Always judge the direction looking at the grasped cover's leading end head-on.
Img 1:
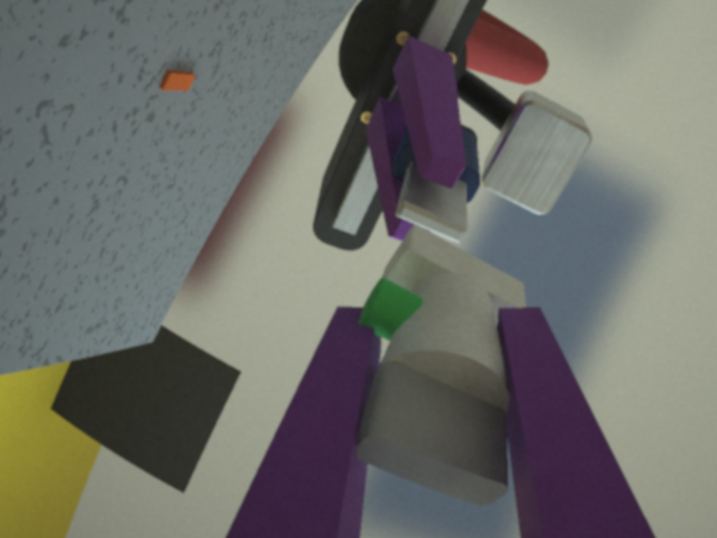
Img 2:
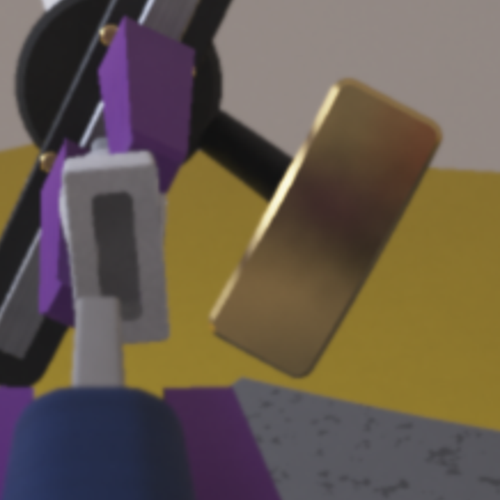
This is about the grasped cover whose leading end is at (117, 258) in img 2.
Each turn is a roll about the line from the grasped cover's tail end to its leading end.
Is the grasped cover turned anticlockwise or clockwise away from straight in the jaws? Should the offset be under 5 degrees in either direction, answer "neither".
anticlockwise

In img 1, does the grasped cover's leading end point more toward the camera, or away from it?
away
